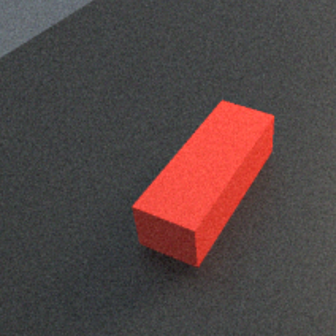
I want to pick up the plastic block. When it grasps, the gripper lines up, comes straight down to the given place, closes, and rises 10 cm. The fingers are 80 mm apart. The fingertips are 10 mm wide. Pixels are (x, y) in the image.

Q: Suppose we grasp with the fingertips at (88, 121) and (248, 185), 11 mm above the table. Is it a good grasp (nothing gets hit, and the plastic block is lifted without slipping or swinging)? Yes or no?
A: Yes
